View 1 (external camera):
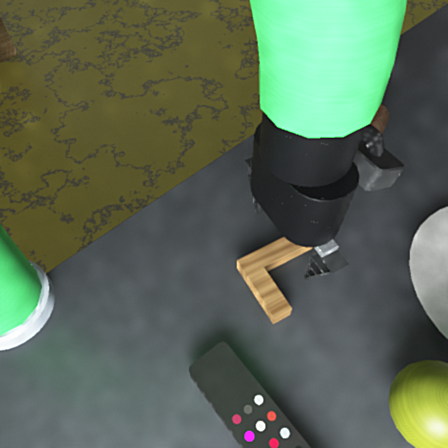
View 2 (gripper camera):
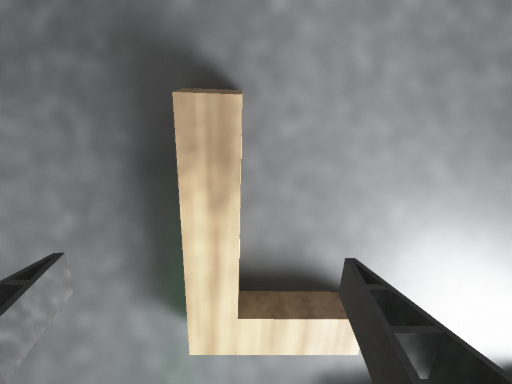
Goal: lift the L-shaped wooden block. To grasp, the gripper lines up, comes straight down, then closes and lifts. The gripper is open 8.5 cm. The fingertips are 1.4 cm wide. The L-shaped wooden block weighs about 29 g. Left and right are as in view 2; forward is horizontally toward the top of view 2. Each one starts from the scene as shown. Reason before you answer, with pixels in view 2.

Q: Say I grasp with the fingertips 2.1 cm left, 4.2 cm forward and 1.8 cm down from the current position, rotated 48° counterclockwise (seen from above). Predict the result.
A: Open fingertips: [65, 216] and [229, 17]
Their height above the table: 1.0 cm
Way in: clear.
The fingers overlap it by 0.6 cm from their tips.
They meet a corner or a slope.
That's too steep for friction to hold.
Answer: It slips out as the fingers close.

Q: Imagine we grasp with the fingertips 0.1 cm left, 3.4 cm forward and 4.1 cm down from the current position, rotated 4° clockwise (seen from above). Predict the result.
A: Open fingertips: [101, 126] and [317, 149]
Their height above the table: -1.3 cm
Way in: a finger hits the table at [328, 139].
Answer: A finger hits the table on the way in.

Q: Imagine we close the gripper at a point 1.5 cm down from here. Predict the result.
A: Open fingertips: [92, 245] and [329, 249]
Their height above the table: 1.3 cm
Way in: clear.
The fingers overlap it by 0.3 cm from their tips.
Width at the pads: 1.9 cm
Once gripped, the pads press on it head-on.
Weight: about 29 g
Center of mass: [243, 267], 1.7 cm horizontally from the middle of where it's gripped
The pads can hold that.
Answer: It's held firmly, and lifts cleanly.

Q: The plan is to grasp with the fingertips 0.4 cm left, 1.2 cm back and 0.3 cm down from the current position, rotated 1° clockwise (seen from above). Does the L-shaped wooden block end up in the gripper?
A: Open fingertips: [69, 294] and [323, 300]
Their height above the table: 2.5 cm
Way in: clear.
Between the pads: nothing. They close 0.9 cm short of it.
Answer: No.

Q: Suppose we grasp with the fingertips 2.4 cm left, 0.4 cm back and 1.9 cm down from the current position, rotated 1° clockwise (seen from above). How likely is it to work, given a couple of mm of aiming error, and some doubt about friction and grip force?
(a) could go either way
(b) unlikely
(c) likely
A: Open fingertips: [34, 247] and [264, 253]
Their height above the table: 0.9 cm
Way in: clear.
The fingers overlap it by 0.7 cm from their tips.
Width at the pads: 1.9 cm
Once gripped, the pads press on it head-on.
Weight: about 29 g
Center of mass: [243, 267], 1.4 cm horizontally from the middle of where it's gripped
The pads can hold that.
Answer: c

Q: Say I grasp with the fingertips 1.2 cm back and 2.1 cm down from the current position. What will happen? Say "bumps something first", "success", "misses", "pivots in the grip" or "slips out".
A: Open fingertips: [105, 262] and [321, 264]
Their height above the table: 0.7 cm
Way in: clear.
The fingers overlap it by 0.9 cm from their tips.
Width at the pads: 1.9 cm
Once gripped, the pads press on it head-on.
Weight: about 29 g
Center of mass: [243, 267], 1.1 cm horizontally from the middle of where it's gripped
The pads can hold that.
Answer: success
